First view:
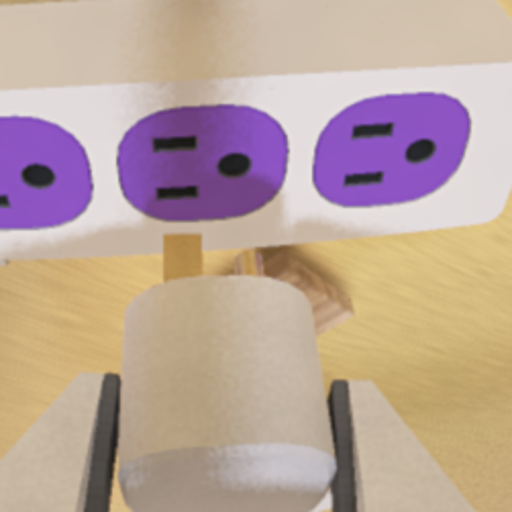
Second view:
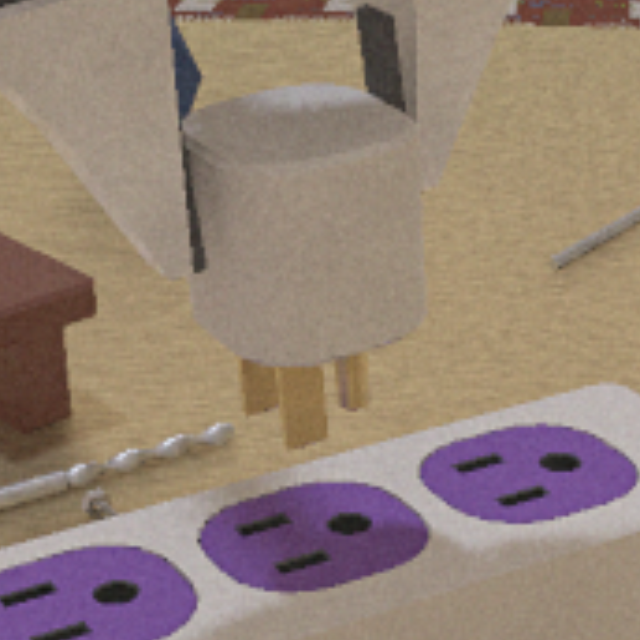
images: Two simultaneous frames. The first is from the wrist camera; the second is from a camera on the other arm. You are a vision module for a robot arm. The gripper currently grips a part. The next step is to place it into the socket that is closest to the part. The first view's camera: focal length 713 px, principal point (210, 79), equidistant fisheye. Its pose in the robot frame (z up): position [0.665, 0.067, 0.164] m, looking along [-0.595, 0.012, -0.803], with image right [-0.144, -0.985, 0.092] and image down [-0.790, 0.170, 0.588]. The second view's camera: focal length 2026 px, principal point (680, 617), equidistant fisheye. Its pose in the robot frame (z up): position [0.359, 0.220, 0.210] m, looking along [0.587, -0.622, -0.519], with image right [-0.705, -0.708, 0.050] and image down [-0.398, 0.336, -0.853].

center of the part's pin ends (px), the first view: (213, 258)
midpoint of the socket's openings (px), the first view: (203, 167)
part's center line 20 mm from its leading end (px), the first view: (219, 357)
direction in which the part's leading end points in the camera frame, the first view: [-0.04, -0.59, 0.81]
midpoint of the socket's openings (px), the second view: (313, 533)
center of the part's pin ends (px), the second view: (317, 416)
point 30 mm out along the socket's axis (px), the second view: (306, 343)
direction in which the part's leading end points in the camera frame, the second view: [-0.01, 0.84, 0.55]
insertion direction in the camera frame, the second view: [-0.05, 0.85, 0.52]
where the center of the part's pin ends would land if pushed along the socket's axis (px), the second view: (322, 541)
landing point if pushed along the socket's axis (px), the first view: (203, 178)
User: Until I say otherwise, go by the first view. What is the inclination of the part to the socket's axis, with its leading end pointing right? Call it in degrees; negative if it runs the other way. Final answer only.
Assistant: 3
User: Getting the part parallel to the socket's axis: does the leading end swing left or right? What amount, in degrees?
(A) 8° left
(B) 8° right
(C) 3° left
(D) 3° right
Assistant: C
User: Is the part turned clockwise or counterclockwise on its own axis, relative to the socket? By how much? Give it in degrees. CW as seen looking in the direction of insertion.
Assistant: 0°
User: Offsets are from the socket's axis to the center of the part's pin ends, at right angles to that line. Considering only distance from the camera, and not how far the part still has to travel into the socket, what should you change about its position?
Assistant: Move it closer to the camera
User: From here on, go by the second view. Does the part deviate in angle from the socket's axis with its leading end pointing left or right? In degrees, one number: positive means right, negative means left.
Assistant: 3
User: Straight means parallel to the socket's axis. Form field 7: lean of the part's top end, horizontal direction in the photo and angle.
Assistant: Left, 3°
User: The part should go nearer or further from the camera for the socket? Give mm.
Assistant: Further, 2.5 mm.
